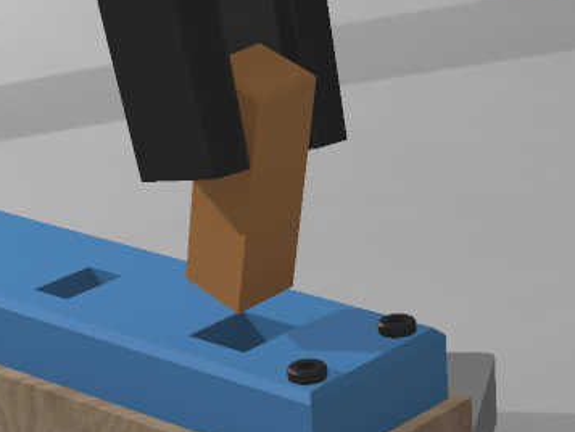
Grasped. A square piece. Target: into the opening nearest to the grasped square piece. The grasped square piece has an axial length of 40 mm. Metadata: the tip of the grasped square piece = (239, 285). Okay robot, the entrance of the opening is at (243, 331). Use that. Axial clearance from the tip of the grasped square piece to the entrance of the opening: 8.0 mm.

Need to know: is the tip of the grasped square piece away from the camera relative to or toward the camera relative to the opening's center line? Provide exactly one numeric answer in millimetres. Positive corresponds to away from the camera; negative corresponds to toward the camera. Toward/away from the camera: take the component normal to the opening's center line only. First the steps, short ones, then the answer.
Tip at (239, 285), opening at (243, 331)
Gap along the axis ≈ 8.0 mm
Pushed straight in, it lands at (243, 331)
Its miss has a component of 0.0 px away from the camera
Scale that way ≈ 2.34 px/mm
Offset = 0.0 / 2.34 = 0.0 mm
Answer: 0.0
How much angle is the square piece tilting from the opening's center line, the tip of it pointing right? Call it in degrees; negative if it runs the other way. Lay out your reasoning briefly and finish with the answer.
Tip at (239, 285)
30 mm back along its center line: (253, 126)
If it were straight, that would be at (223, 105)
The difference has a component of 28.2 px right
At about 6.51 px/mm, that's 28.2 / 6.51 = 4.3 mm
Its rear end leans asin(4.3 / 30) = 8° that way, so its tip points left
Answer: -8
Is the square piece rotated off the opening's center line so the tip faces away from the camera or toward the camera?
away
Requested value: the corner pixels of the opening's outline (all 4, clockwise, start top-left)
(188, 335), (242, 310), (298, 326), (244, 352)
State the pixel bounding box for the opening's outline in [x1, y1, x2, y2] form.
[188, 310, 298, 352]
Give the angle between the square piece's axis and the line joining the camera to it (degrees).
54 degrees
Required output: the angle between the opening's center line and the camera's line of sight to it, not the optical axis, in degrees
68 degrees
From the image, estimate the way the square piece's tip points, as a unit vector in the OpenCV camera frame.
[-0.11, 0.78, 0.62]
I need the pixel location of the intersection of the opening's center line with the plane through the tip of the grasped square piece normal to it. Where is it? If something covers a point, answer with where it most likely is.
(239, 285)
